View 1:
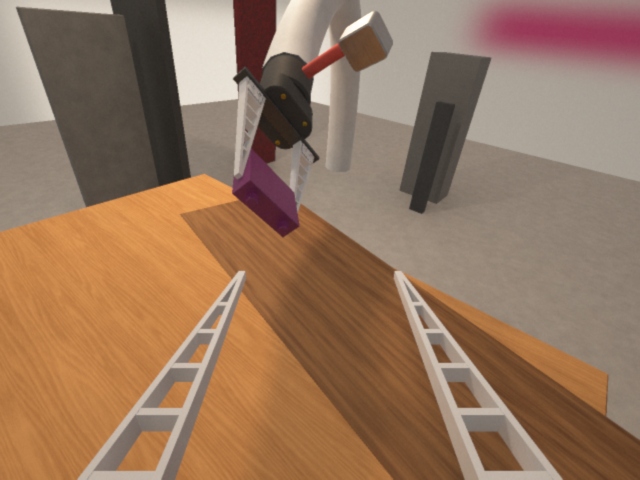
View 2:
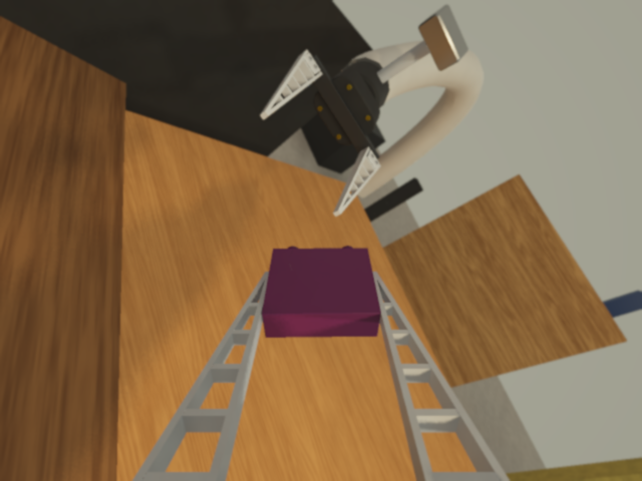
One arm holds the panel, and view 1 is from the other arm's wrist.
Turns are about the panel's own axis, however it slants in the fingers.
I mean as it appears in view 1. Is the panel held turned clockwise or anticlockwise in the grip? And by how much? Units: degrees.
0 degrees
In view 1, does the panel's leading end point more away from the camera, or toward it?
Toward
